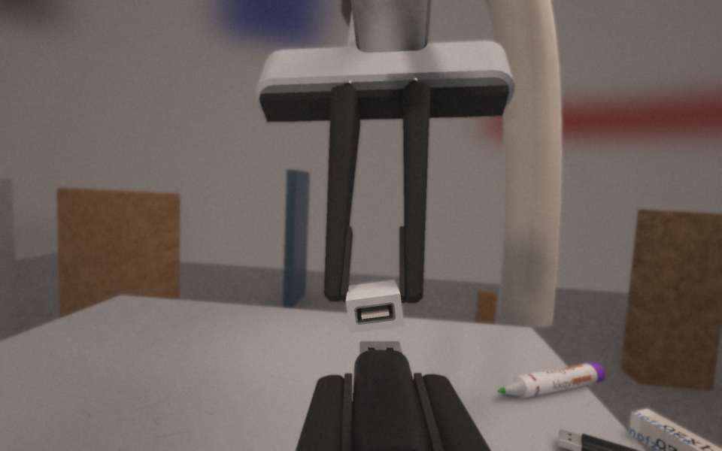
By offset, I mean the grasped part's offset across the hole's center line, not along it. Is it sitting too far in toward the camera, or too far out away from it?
Too far out away from it
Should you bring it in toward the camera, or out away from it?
In toward the camera
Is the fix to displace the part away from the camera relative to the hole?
No
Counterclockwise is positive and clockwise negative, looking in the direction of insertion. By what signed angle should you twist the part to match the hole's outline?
+8°
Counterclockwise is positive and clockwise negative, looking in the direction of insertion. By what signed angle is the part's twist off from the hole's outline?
-8°
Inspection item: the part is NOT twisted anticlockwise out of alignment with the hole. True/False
True
